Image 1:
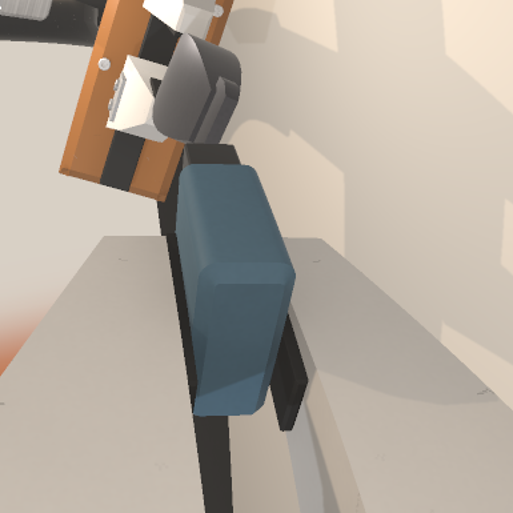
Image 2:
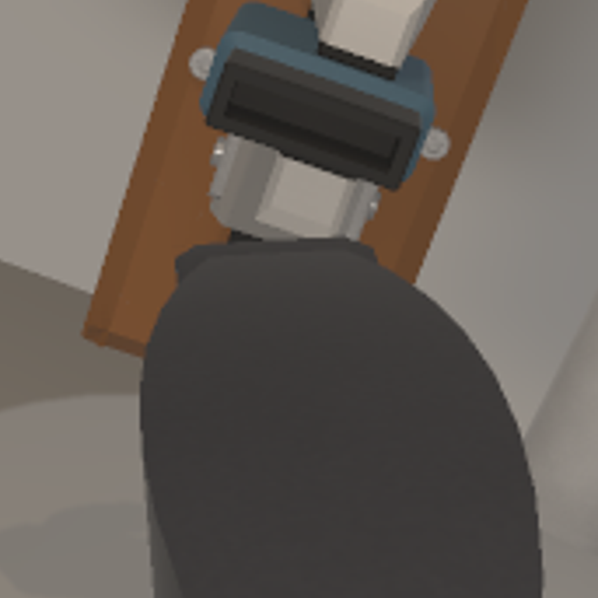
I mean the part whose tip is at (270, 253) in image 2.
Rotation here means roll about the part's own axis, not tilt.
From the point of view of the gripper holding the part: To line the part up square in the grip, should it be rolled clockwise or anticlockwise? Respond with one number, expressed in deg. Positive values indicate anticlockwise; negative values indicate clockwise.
-5
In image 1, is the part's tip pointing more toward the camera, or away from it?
toward
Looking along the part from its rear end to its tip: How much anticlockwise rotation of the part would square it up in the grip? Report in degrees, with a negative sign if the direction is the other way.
-5
